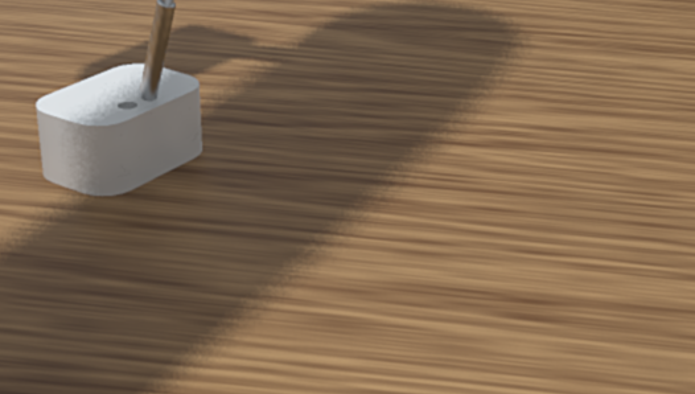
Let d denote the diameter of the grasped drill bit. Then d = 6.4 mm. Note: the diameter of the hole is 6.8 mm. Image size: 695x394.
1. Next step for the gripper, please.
Tilt the grasped drill bit's top 12.7 deg left and 8.2 deg to the far side, pivoting on its lower end. Shift the grasped drill bit 7 mm left and 5 mm to the near side. Then slide it straight in.
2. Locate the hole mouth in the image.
(127, 105)
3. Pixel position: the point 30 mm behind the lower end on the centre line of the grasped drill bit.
(162, 20)
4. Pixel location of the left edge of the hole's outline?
(117, 105)
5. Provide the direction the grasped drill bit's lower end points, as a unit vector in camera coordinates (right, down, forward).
[-0.29, 0.79, 0.54]
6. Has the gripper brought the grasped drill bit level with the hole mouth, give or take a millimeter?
Yes
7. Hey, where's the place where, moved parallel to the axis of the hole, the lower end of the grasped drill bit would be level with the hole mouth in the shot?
(147, 99)
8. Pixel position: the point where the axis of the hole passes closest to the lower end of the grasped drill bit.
(127, 103)
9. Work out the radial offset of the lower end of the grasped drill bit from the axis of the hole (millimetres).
8 mm
